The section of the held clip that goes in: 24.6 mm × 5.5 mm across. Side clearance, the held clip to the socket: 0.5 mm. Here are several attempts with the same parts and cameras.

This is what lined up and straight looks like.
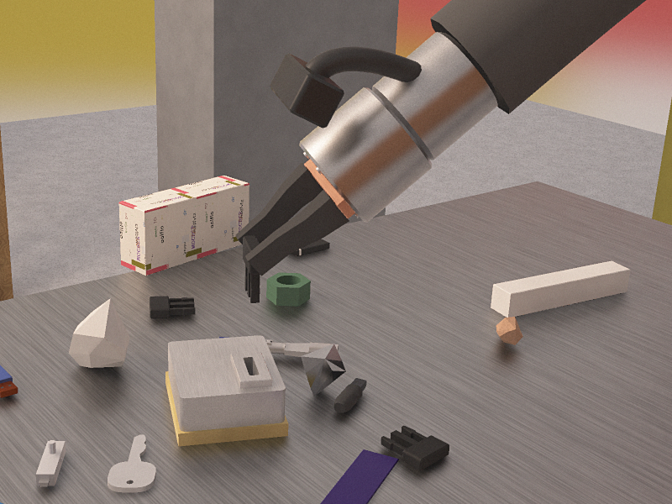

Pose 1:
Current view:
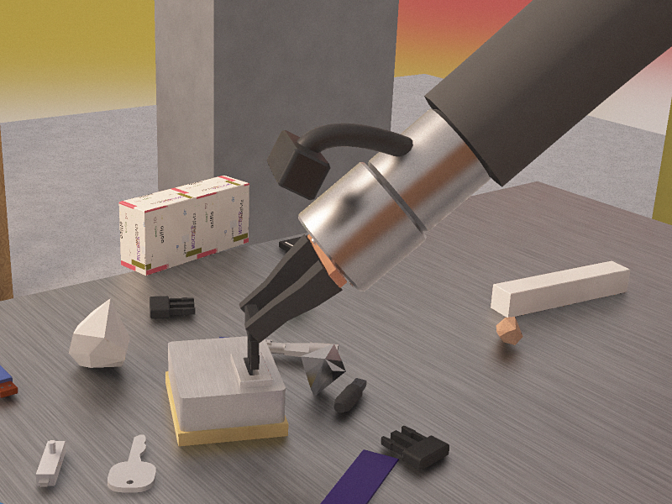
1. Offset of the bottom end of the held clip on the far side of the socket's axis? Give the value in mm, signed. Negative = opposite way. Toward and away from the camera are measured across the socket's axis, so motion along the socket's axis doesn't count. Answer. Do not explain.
2.3

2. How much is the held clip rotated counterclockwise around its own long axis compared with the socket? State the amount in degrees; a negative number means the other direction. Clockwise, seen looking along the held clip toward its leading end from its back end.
-4

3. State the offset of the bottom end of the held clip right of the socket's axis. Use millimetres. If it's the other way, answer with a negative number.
1.4
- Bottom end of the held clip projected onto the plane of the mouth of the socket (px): (253, 364)
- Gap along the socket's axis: 1.0 mm

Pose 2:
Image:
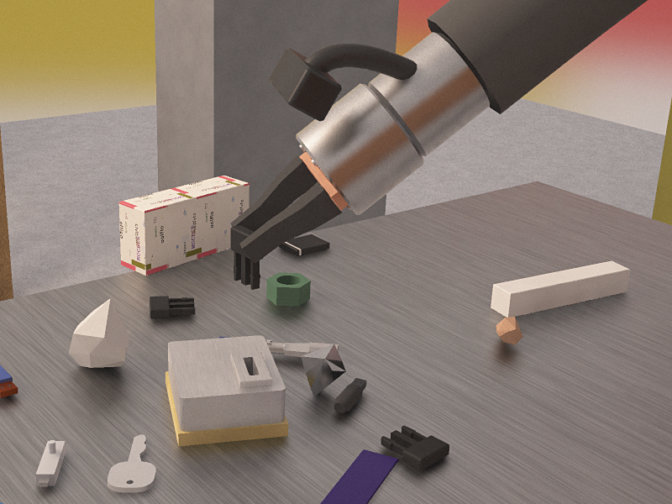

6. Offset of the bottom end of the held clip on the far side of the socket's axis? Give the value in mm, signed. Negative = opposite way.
17.0

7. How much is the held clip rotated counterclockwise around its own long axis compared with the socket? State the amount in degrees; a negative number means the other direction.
24

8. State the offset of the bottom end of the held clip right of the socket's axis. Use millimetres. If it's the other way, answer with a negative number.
-3.6
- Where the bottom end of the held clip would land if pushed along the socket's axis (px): (245, 354)
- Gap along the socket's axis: 50.7 mm

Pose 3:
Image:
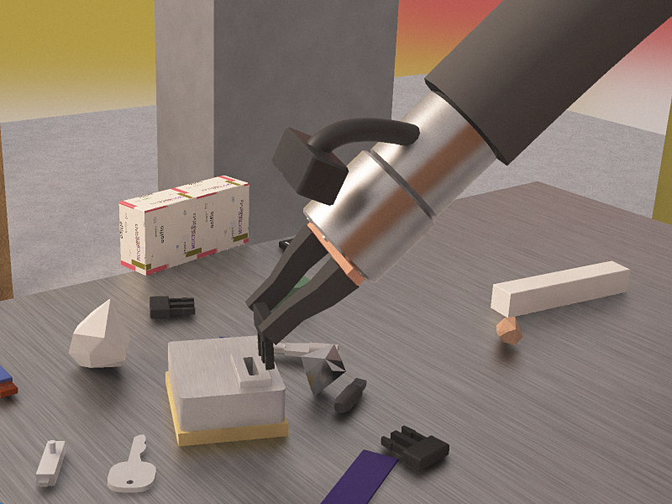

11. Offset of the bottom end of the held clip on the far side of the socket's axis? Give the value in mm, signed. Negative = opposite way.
-8.9

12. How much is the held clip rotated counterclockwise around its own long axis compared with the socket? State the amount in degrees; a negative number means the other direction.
3

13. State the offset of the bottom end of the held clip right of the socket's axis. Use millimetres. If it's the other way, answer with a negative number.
9.8
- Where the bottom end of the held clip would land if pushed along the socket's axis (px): (266, 372)
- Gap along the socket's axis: 7.9 mm

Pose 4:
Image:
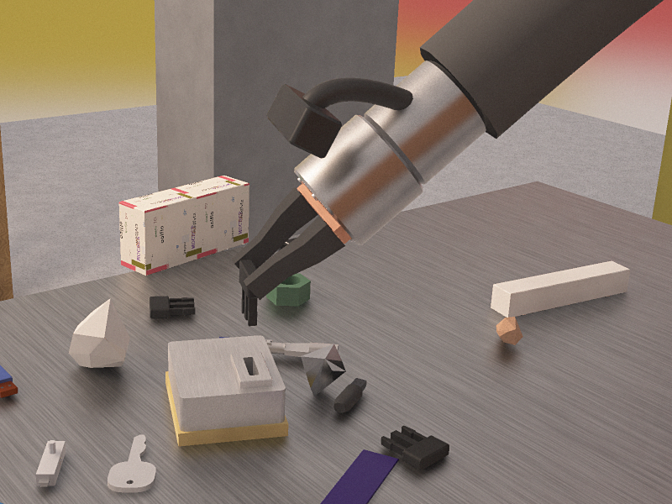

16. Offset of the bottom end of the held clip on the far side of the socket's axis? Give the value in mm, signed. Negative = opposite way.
8.5

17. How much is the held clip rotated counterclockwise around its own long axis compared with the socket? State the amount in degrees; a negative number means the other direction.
2

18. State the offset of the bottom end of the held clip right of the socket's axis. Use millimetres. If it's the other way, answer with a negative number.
-1.7
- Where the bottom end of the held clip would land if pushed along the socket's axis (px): (248, 360)
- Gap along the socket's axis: 29.8 mm

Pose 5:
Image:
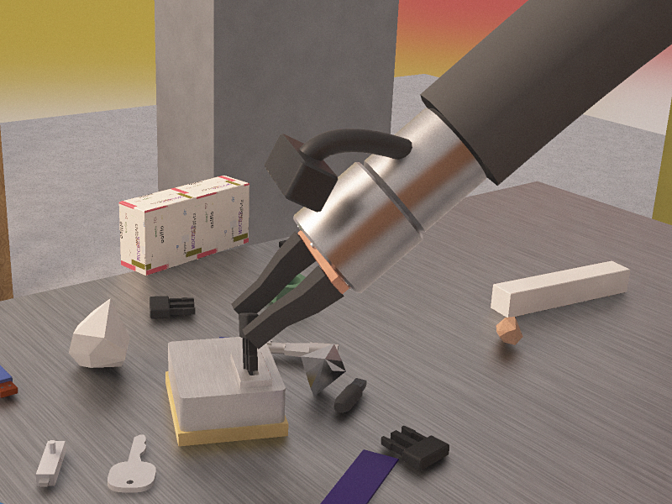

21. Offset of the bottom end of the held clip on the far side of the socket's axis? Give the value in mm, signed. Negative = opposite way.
-13.8

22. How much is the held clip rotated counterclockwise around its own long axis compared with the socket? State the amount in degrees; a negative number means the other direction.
1

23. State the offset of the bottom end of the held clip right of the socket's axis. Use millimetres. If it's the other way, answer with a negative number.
-0.3
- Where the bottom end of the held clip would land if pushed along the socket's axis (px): (250, 376)
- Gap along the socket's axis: 4.5 mm

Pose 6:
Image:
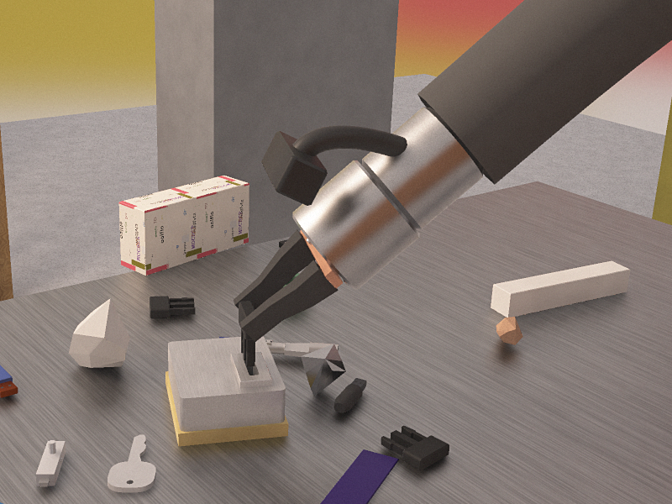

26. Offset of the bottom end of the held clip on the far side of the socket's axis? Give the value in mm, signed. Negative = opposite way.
9.9

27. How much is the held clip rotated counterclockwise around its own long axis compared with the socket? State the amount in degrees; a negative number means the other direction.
1

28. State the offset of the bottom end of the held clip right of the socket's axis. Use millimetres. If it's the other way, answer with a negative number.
-2.1
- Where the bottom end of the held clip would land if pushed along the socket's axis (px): (247, 359)
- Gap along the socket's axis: 0.2 mm

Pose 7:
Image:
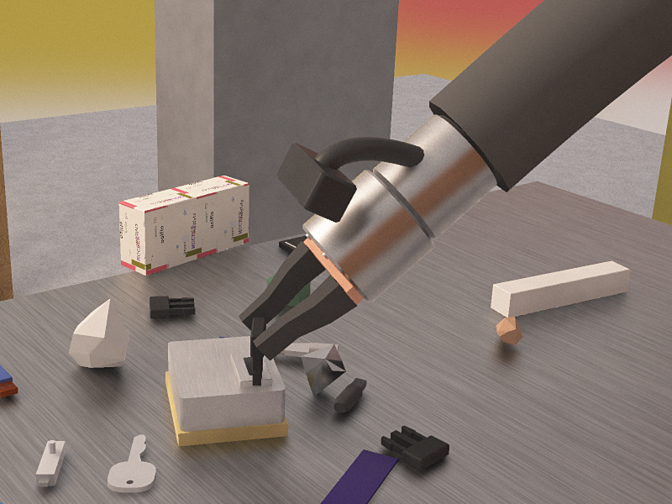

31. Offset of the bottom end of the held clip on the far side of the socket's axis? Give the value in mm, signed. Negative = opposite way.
-16.2

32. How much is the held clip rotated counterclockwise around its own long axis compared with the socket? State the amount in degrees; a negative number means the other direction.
-13

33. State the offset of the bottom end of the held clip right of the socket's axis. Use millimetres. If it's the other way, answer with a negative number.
4.3
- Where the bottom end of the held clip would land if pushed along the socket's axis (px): (257, 377)
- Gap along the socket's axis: 0.4 mm
